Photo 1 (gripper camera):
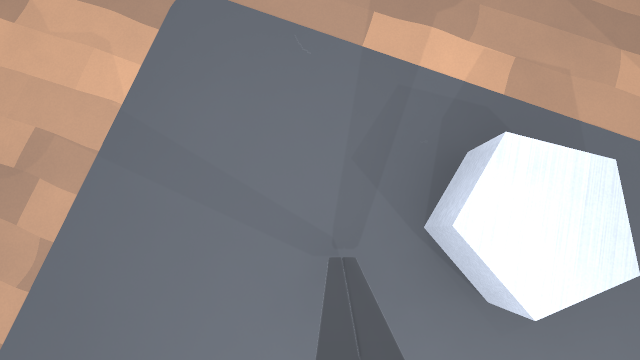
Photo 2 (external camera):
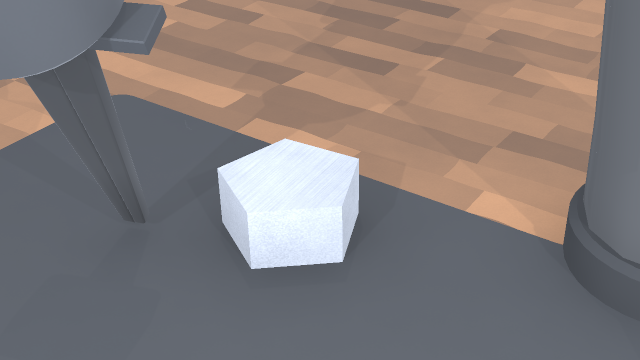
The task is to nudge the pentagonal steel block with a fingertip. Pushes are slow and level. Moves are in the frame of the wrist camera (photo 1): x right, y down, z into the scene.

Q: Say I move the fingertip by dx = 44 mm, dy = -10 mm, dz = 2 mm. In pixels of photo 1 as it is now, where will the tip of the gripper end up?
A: (457, 234)

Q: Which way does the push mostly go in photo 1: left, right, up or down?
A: right

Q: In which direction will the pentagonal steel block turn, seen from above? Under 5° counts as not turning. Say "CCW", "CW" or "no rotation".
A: no rotation

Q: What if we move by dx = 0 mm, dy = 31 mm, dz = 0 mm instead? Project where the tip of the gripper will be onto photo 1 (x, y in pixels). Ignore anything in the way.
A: (341, 345)

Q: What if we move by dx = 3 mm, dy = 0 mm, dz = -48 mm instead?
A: (369, 318)
